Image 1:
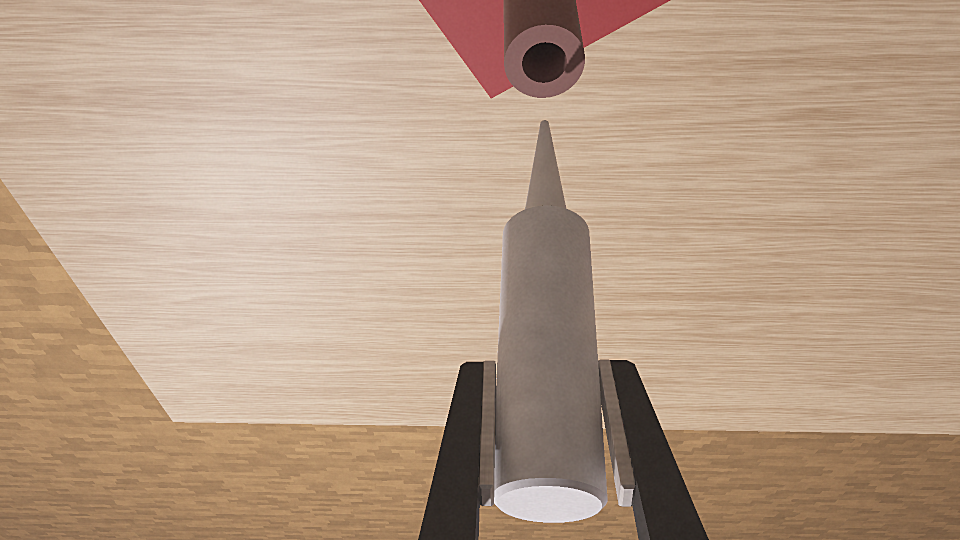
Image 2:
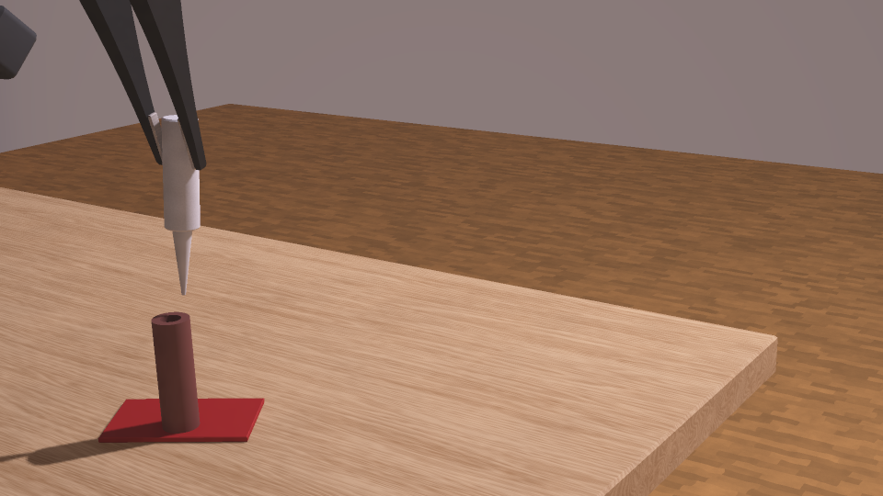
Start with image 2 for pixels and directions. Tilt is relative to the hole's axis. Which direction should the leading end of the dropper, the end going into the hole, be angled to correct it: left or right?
right
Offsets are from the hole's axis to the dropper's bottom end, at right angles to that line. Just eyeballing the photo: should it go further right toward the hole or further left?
It should go further left.
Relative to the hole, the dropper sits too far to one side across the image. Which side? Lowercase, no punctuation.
right
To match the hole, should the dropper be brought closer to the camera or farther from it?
Closer
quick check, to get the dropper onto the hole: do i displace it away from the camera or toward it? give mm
toward the camera, 8 mm
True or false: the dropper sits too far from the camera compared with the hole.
True
